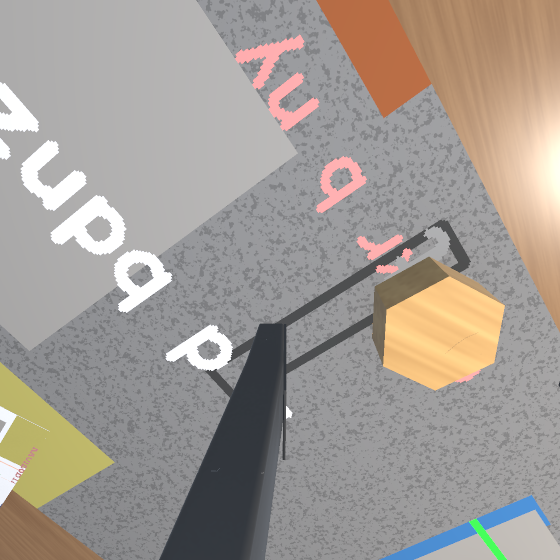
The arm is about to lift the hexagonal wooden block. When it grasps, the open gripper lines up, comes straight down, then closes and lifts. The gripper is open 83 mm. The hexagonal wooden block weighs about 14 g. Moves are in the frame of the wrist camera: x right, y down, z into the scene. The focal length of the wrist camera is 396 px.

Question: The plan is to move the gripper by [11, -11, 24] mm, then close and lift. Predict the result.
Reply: It's held firmly, and lifts cleanly.
